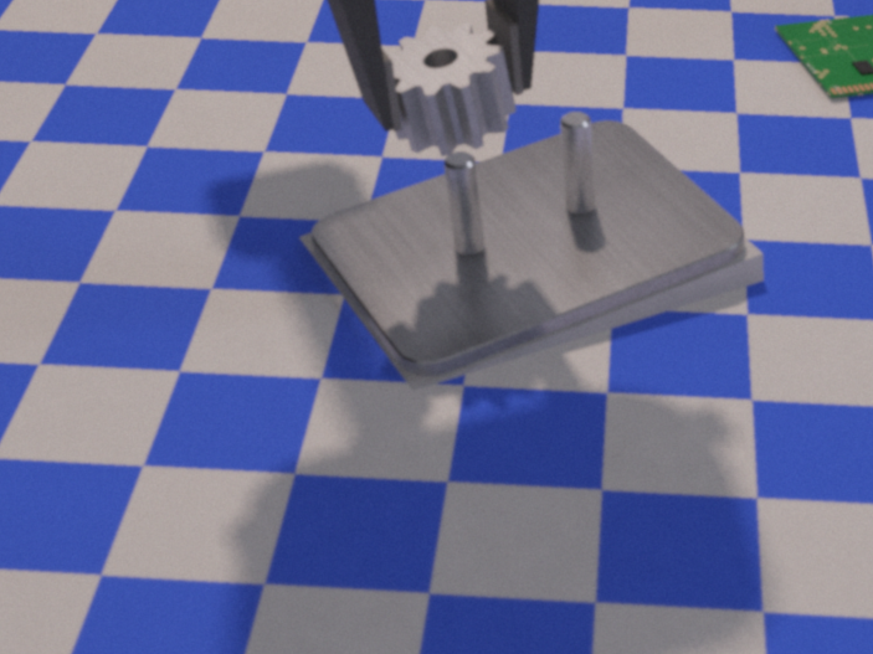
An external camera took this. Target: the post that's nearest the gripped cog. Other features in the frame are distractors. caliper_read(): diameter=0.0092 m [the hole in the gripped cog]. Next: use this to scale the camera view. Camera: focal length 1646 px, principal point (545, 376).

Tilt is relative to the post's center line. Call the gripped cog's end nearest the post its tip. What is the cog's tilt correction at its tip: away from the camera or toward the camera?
The tip needs 2° toward the camera.
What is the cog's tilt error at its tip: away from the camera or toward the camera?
The tip is off by 2° away from the camera.
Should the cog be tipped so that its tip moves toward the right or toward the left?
Its tip should move toward the left.
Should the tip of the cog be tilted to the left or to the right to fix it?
The tip should be tilted to the left.
